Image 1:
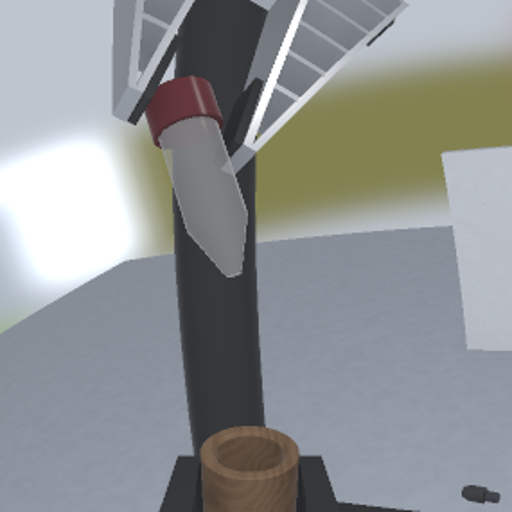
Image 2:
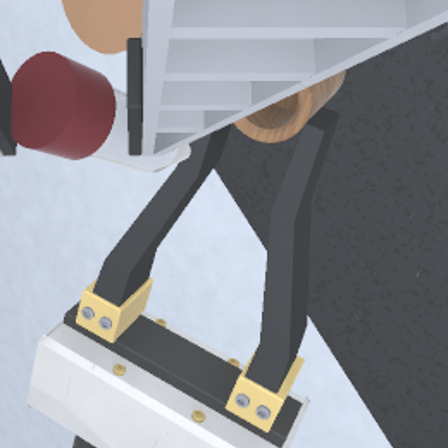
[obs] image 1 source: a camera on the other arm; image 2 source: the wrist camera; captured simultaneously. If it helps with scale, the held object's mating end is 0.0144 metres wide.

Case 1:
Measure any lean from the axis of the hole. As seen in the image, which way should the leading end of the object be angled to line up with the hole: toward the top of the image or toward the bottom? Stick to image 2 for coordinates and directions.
top
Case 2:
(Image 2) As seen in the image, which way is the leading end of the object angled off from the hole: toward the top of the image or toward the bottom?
bottom
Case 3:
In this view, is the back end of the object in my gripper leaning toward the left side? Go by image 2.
Yes
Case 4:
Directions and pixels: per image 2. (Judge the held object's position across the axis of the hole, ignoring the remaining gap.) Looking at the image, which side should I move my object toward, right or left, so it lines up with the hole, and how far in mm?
Right, 3.7 mm
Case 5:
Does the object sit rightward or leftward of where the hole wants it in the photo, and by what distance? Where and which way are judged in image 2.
Leftward, 3.7 mm
